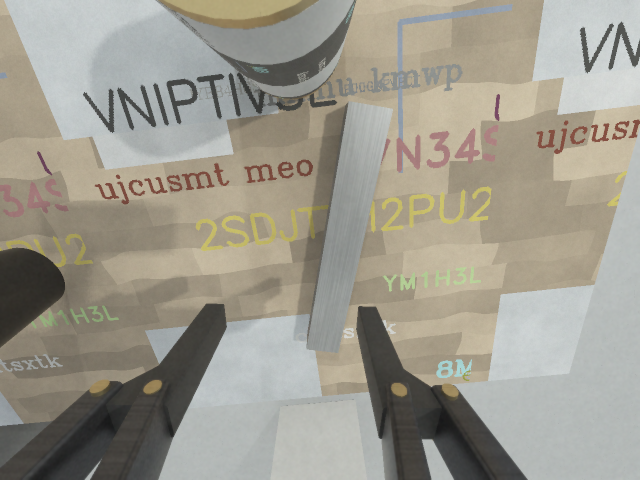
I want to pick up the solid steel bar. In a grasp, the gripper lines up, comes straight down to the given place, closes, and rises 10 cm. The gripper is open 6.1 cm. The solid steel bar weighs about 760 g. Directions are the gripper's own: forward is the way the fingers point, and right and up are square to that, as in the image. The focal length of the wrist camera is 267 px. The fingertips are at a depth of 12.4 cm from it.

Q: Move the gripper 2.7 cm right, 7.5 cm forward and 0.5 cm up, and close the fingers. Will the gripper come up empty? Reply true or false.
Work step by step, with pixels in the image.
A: Open fingertips: [296, 246] and [380, 248]
Their height above the table: 1.3 cm
Way in: clear.
The fingers overlap it by 0.8 cm from their tips.
Width at the pads: 2.7 cm
Once gripped, the pads press on it about 5° from head-on.
Weight: about 760 g
Center of mass: [341, 243], 0.2 cm horizontally from the middle of where it's gripped
The pads can hold that.
Answer: false

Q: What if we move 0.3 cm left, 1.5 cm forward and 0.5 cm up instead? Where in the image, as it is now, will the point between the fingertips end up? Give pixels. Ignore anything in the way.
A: [287, 289]

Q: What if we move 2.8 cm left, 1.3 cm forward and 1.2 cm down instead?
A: [239, 319]

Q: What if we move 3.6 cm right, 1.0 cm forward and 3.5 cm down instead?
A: [359, 360]

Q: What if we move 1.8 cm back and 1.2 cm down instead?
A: [288, 368]
